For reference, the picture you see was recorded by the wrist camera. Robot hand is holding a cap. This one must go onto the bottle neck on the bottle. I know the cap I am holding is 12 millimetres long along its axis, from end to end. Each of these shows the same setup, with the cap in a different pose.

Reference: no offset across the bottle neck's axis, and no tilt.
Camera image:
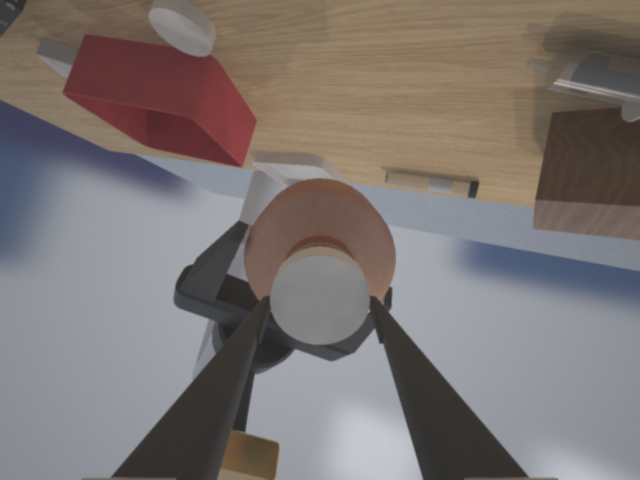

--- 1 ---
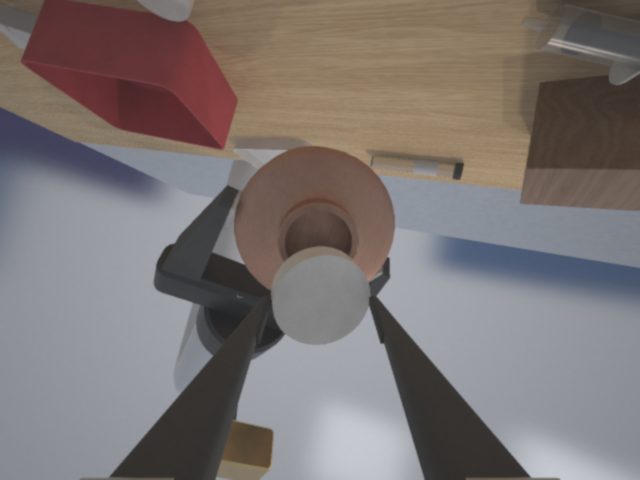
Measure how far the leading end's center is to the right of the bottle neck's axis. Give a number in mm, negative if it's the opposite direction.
-4.3

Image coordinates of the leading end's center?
[317, 289]
